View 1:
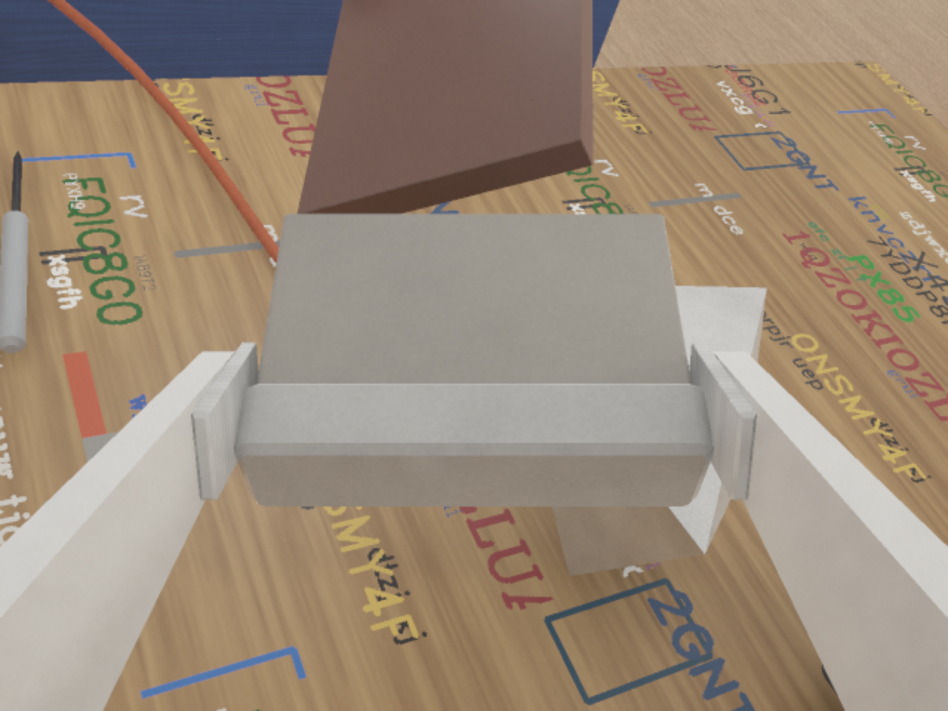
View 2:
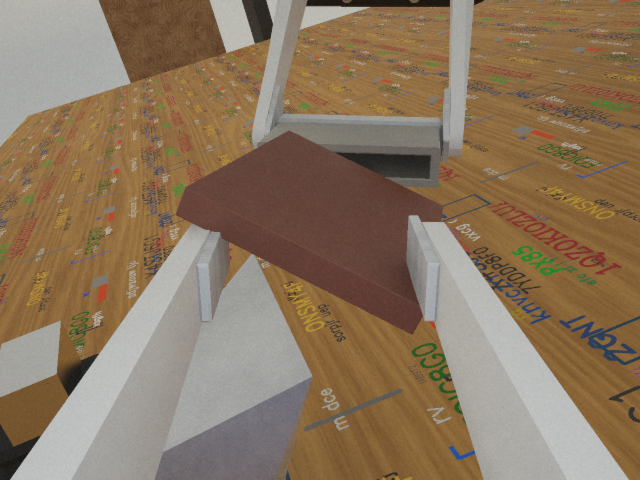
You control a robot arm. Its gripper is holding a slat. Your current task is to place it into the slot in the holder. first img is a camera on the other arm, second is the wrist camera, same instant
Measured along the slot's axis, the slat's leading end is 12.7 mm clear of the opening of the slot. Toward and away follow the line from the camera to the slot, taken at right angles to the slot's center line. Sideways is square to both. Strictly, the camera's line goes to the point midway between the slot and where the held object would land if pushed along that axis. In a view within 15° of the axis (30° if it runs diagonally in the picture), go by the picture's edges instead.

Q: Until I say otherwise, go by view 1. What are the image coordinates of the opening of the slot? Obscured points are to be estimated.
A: [473, 243]
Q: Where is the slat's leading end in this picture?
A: [438, 191]
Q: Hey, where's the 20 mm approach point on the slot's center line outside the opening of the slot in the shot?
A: [473, 161]
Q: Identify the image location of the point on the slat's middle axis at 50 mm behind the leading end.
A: [459, 7]
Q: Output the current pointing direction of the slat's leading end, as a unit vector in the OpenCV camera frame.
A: [-0.06, 0.83, -0.55]
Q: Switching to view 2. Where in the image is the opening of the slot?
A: [346, 164]
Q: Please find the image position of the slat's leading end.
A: [361, 176]
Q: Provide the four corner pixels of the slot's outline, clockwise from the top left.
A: [265, 150], [431, 156], [429, 179], [266, 172]
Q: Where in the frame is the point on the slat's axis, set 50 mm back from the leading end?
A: [329, 219]
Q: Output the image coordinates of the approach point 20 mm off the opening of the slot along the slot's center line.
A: [339, 181]
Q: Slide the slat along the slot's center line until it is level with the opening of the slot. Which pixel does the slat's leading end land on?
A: [365, 166]
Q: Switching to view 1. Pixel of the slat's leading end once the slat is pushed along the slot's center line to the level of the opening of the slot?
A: [436, 244]
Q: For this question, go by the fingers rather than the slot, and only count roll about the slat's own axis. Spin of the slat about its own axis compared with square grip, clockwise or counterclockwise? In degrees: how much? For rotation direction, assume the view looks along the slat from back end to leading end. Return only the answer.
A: clockwise, 24 degrees
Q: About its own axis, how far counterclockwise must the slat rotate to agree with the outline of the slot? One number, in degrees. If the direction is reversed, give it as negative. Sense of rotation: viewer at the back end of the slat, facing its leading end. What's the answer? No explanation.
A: 23
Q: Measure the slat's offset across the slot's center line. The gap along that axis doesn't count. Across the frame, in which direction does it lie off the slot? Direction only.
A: left
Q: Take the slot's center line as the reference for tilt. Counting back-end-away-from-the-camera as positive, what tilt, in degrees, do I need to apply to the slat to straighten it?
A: 4 degrees
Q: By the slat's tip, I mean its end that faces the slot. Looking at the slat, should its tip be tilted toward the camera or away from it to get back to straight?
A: toward
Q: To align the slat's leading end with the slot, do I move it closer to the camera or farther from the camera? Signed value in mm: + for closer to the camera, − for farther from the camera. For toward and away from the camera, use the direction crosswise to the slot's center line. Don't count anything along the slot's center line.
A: 0.5
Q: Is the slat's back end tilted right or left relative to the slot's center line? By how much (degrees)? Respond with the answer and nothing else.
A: right, 4 degrees
